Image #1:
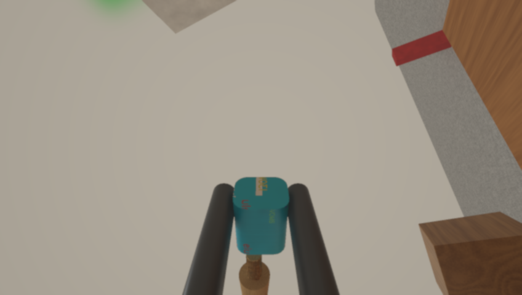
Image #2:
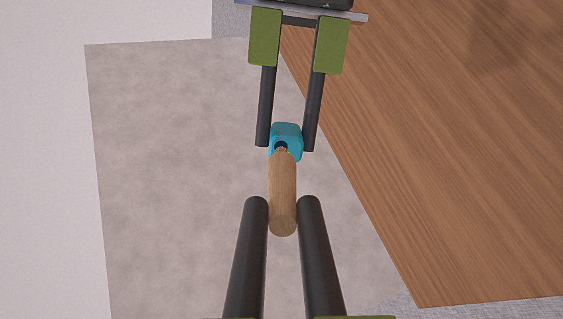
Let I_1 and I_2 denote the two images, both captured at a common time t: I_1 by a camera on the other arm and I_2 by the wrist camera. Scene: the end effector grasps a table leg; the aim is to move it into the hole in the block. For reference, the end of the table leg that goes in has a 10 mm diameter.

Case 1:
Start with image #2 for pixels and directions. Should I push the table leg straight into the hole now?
Yes. It's lined up and straight, so guide it straight in.
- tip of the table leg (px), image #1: (253, 253)
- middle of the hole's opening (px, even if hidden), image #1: (253, 242)
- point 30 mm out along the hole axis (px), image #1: (254, 272)
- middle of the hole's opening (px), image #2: (281, 147)
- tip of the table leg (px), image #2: (281, 152)
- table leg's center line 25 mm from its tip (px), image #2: (281, 166)
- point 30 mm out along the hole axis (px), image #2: (281, 163)
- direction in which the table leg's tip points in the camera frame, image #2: [-0.01, -0.42, 0.91]
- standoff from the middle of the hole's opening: 10.3 mm
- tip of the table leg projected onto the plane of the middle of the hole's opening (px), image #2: (281, 147)
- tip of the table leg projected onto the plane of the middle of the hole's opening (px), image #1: (253, 242)
